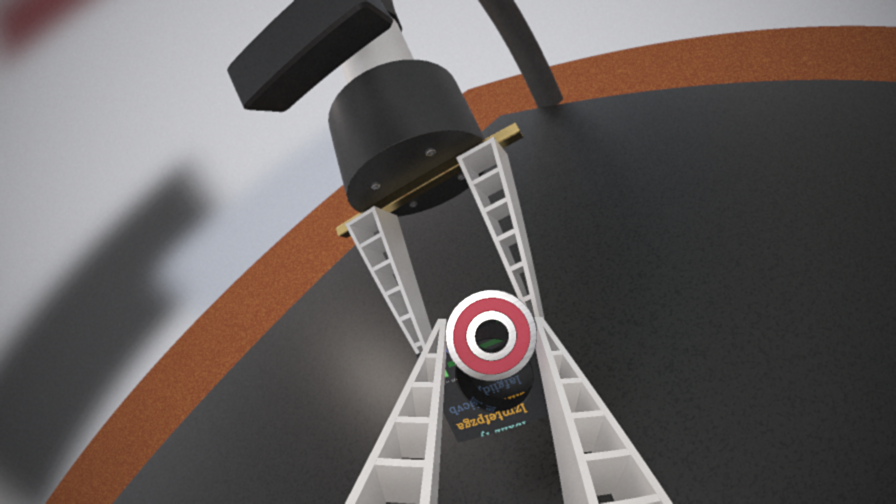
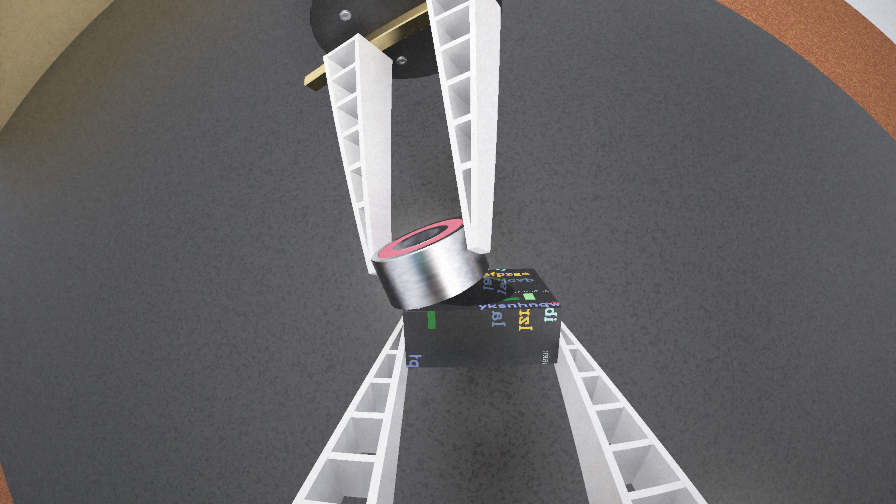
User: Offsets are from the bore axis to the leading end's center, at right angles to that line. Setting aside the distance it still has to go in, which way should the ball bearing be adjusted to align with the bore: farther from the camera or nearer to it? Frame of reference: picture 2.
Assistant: Farther
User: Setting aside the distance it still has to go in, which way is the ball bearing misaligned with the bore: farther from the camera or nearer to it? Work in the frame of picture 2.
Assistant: Nearer
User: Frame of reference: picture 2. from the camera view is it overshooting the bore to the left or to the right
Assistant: to the left
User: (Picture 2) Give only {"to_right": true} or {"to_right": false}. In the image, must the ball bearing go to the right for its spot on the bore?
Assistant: {"to_right": true}
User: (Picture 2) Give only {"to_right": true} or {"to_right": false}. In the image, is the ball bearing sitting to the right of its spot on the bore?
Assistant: {"to_right": false}
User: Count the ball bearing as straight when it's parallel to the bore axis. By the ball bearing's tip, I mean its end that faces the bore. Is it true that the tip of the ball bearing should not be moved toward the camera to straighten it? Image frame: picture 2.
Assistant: No
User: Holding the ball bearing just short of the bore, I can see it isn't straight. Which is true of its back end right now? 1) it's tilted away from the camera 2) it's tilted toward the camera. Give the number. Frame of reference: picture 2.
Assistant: 2
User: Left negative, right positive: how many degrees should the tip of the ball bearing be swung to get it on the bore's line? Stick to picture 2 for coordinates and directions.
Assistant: -20°
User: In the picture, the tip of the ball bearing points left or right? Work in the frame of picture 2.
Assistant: right
